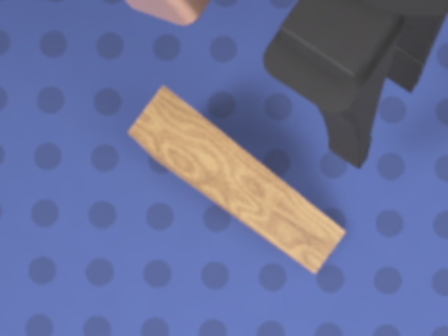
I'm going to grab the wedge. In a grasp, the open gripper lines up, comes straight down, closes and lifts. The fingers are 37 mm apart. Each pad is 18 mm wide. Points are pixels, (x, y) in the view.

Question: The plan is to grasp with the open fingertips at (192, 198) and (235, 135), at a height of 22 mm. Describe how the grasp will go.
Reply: It's held firmly, and lifts cleanly.
